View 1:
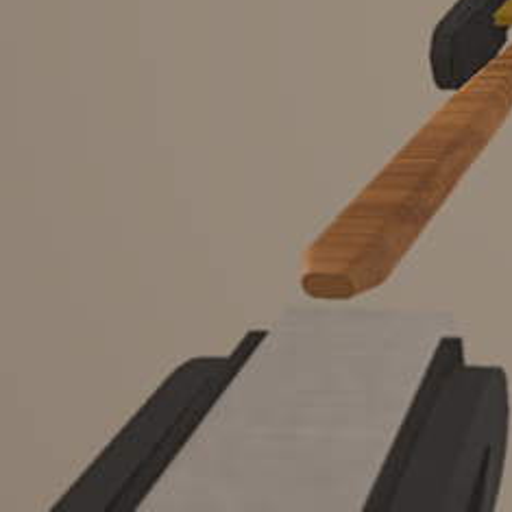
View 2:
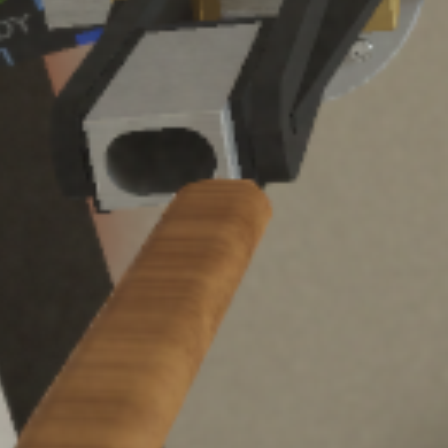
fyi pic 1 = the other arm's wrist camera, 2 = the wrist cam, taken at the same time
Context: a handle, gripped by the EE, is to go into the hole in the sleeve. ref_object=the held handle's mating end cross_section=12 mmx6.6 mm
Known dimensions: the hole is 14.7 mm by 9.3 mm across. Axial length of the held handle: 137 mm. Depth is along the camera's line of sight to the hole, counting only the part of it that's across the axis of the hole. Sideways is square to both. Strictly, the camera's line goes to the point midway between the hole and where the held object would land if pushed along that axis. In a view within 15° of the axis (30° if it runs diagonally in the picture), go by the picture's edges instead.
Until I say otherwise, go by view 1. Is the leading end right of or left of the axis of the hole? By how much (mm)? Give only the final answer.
Left, 9.2 mm
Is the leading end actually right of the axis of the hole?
No
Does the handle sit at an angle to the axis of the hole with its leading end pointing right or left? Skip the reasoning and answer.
Left
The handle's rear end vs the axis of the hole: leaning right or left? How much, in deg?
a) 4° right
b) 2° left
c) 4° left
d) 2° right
a
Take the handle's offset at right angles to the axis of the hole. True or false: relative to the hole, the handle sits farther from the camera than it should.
True
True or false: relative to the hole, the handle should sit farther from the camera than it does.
False
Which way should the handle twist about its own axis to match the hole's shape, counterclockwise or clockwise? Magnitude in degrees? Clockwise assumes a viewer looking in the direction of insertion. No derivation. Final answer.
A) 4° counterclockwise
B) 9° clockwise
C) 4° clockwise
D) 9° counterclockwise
A
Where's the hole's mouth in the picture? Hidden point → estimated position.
[379, 352]
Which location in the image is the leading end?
[327, 286]
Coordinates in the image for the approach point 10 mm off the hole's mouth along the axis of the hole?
[411, 292]
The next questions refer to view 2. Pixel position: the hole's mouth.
[160, 161]
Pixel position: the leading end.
[230, 193]
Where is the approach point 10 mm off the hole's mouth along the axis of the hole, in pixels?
[142, 195]
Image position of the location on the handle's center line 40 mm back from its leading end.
[122, 386]
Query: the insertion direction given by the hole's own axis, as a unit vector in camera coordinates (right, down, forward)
[0.03, -0.32, 0.95]
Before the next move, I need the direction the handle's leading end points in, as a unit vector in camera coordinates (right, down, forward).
[0.12, -0.33, 0.94]
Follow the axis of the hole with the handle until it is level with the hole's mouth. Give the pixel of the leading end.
[244, 156]
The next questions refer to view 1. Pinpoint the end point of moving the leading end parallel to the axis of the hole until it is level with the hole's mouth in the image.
[282, 350]
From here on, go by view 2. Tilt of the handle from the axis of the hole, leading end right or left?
Right
